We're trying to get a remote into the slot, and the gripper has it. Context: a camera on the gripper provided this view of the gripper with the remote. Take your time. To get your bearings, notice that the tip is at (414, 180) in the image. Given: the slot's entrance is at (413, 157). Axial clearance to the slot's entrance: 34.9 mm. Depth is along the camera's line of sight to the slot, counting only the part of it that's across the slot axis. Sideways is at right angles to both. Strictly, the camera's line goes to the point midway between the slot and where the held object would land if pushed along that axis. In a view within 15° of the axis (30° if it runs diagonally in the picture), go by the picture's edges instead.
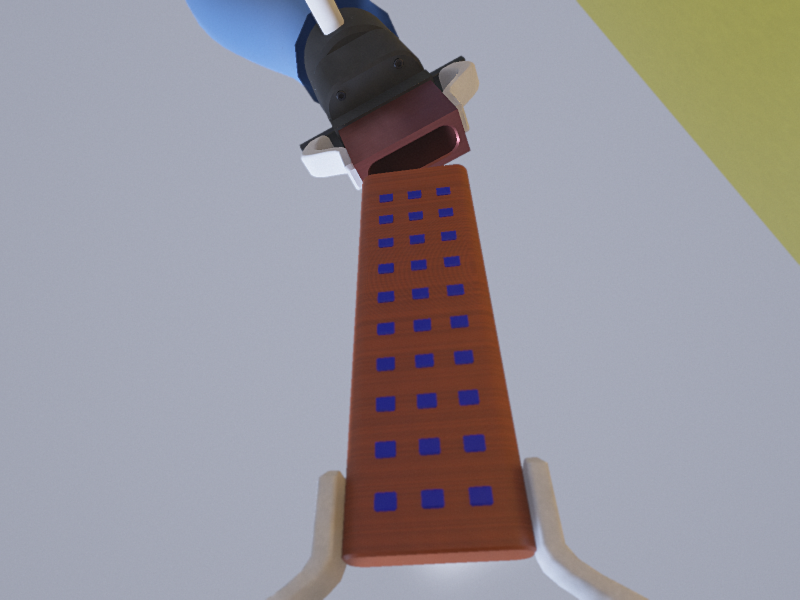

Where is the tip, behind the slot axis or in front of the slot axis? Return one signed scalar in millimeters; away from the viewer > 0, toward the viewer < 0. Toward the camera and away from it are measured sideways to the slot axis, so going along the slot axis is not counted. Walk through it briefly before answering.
Tip at (414, 180), slot at (413, 157)
Gap along the axis ≈ 34.9 mm
Pushed straight in, it lands at (391, 143)
Its miss has a component of 24.9 px toward the viewer
Scale that way ≈ 1.91 px/mm
Offset = 24.9 / 1.91 = 13.0 mm
Final answer: -13.0

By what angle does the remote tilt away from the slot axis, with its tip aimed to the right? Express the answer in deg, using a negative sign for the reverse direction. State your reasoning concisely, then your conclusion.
Tip at (414, 180)
50 mm back along its center line: (420, 271)
If it were straight, that would be at (460, 255)
The difference has a component of 42.1 px to the left
At about 3.02 px/mm, that's 42.1 / 3.02 = 13.9 mm
Its back end leans asin(13.9 / 50) = 16° that way, so its tip points to the right
Final answer: +16

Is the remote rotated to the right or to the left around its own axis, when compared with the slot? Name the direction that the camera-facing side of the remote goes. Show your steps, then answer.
Across its tip, its midline runs from (364, 187) to (465, 174)
Matched to the slot, that would run from (368, 196) to (464, 164)
So it's rolled about 14° to the right
Final answer: Right
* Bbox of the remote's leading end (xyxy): [364, 164, 465, 196]
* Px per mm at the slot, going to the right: 2.2
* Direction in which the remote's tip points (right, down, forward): [-0.02, -0.77, 0.64]
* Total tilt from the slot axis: 16°
